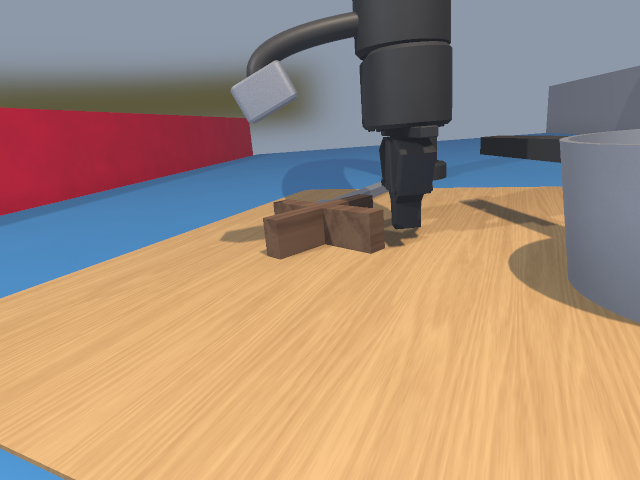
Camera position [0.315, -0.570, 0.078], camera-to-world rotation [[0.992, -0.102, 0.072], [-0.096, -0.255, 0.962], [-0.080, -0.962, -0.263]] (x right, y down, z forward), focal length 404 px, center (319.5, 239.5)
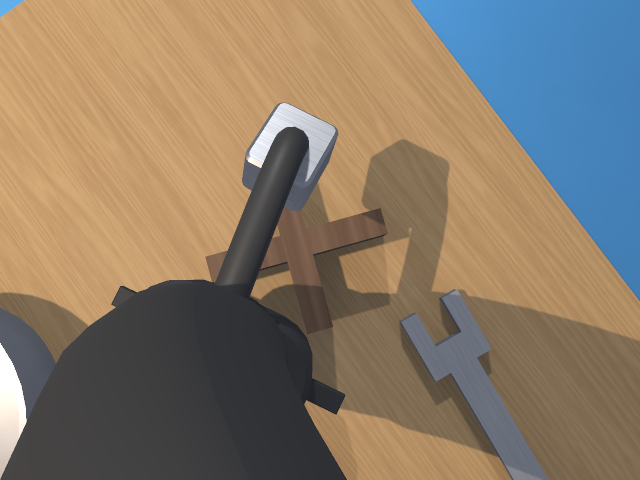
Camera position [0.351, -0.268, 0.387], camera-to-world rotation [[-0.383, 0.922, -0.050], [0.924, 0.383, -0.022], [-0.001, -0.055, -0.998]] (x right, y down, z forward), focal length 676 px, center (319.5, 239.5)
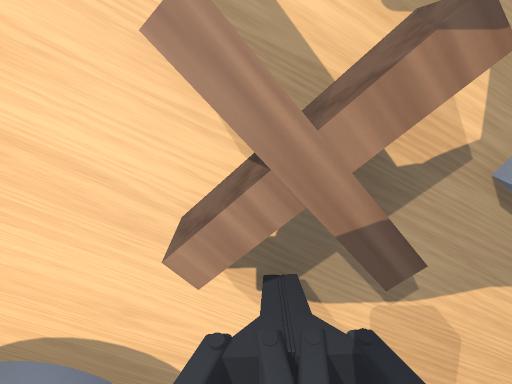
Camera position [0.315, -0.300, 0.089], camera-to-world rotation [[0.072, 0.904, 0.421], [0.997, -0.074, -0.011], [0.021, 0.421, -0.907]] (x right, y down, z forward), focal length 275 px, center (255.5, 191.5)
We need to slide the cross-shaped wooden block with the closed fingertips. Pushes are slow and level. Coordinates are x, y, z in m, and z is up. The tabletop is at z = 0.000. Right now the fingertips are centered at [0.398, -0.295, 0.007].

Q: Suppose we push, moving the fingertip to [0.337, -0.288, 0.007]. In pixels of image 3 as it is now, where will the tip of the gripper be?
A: [296, 141]

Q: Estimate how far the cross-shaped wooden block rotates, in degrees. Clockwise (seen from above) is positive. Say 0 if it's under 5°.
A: 0

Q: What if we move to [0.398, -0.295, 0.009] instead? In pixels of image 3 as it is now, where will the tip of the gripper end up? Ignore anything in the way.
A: [280, 297]
